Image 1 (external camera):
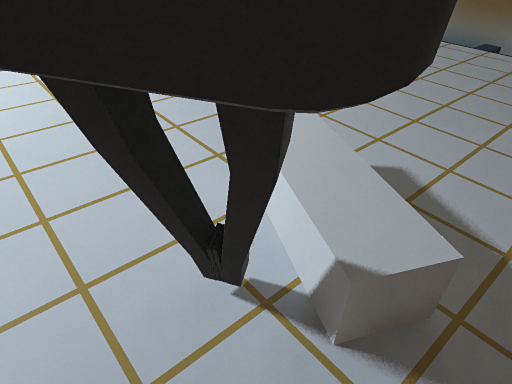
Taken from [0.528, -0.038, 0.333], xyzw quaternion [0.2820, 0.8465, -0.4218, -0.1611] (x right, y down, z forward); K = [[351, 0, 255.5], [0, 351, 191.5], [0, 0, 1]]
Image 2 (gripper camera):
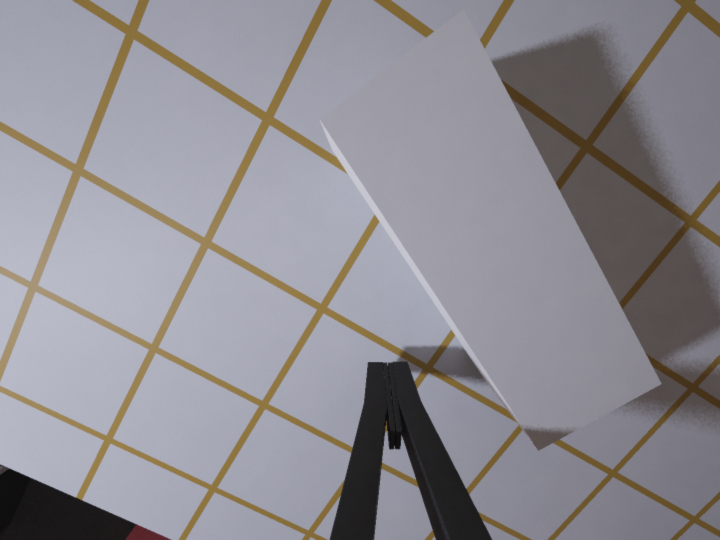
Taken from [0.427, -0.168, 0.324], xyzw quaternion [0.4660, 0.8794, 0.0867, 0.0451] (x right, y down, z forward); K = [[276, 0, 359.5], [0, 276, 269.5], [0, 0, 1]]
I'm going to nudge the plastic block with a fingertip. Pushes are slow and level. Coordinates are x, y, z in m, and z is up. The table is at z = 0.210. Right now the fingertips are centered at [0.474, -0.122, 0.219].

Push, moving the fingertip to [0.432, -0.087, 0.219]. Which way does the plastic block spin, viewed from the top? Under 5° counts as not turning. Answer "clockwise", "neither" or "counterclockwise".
counterclockwise
